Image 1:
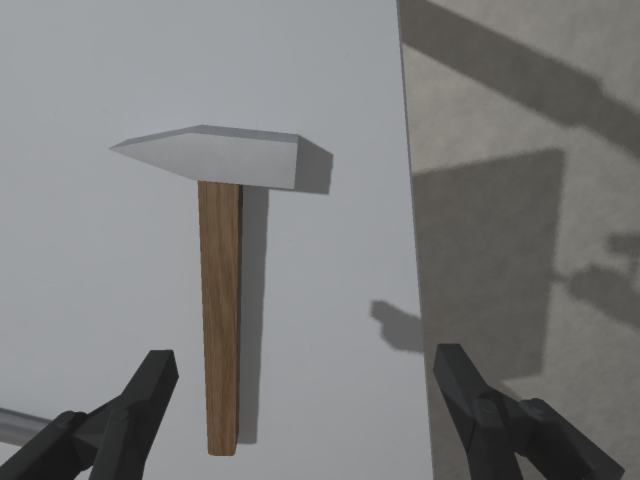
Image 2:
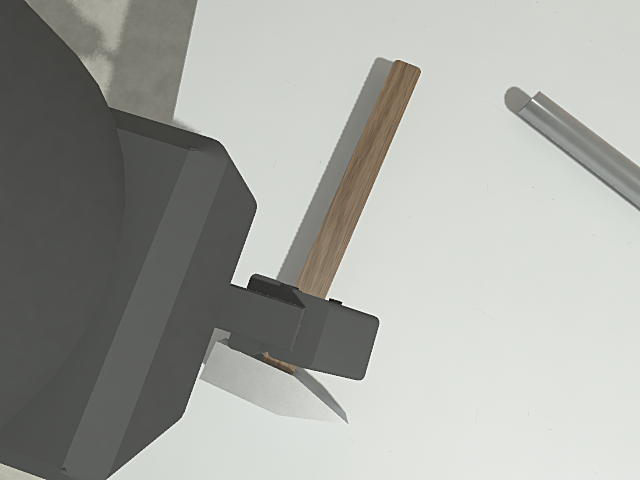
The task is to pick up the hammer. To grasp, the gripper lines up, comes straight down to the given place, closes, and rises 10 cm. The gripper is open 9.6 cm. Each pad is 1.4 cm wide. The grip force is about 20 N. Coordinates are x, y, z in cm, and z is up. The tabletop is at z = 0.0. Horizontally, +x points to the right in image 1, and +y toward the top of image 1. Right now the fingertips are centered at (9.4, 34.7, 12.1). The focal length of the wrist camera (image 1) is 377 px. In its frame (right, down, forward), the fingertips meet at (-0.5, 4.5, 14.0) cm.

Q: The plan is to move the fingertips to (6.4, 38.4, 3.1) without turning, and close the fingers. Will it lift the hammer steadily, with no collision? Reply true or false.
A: false

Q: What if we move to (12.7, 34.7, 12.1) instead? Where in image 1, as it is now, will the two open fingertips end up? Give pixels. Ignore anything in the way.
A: (268, 361) and (522, 355)

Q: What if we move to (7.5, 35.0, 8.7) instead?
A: (156, 301) and (372, 297)

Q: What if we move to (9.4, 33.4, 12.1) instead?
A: (182, 389) and (430, 383)

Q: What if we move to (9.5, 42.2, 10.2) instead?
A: (160, 146) and (452, 145)
